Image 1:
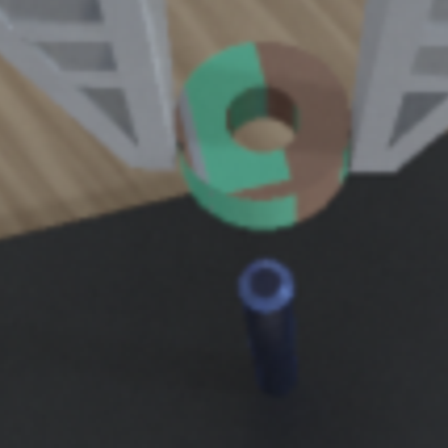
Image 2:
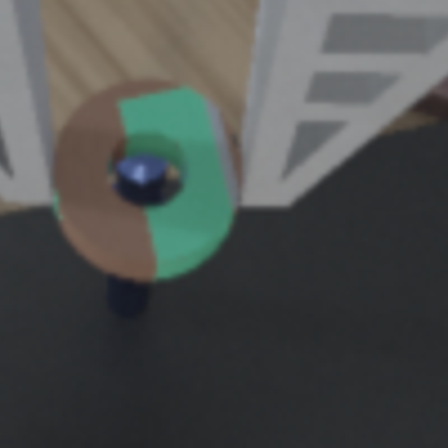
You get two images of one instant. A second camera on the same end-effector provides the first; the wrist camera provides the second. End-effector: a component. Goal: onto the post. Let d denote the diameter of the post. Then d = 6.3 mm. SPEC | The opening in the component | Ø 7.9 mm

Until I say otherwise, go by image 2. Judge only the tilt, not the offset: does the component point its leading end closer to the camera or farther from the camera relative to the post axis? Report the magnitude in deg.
Farther, 6°
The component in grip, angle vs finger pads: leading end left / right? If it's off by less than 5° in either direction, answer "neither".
neither
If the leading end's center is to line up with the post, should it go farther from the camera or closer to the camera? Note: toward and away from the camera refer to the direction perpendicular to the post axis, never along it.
Farther
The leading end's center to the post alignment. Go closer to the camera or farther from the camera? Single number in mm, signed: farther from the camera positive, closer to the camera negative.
11.0
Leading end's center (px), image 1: [264, 151]
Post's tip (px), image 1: [265, 283]
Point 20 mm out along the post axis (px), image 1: [259, 231]
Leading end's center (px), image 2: [145, 191]
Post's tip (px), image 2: [142, 151]
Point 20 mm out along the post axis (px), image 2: [150, 71]
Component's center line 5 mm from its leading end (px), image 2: [147, 177]
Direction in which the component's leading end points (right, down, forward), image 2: [-0.03, 0.19, 0.98]
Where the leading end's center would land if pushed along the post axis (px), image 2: [139, 241]
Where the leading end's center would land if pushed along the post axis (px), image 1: [268, 195]
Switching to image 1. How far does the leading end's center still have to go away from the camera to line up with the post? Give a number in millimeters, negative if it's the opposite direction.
-10.9
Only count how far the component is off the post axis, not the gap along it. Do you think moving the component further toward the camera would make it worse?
No
